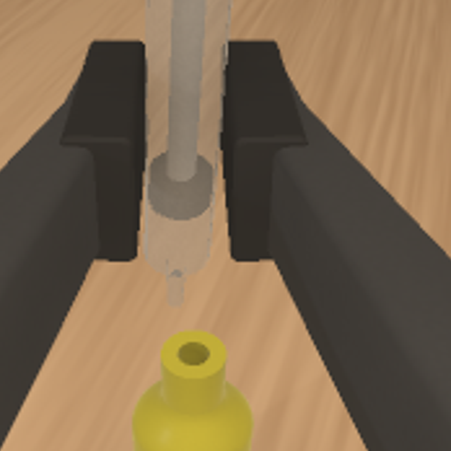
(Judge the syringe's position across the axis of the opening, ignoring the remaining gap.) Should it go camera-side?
Yes.

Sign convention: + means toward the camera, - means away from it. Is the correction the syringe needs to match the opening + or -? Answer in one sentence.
The correction is +.

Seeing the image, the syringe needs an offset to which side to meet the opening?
The right

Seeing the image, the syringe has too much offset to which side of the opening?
The left

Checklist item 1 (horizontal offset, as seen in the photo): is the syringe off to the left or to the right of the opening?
Left

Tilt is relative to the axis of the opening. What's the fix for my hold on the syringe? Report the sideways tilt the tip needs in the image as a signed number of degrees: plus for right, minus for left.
2°

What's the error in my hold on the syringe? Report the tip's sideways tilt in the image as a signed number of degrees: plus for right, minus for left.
-2°

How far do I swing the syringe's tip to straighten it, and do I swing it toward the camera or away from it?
6°, toward the camera

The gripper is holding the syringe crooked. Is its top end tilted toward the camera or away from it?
toward

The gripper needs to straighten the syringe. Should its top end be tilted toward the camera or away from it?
away
